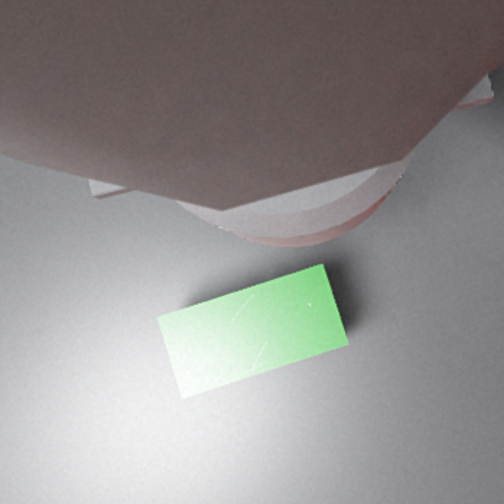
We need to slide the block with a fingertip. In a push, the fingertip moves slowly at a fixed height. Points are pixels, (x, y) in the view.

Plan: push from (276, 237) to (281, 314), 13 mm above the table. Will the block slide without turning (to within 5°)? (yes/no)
no
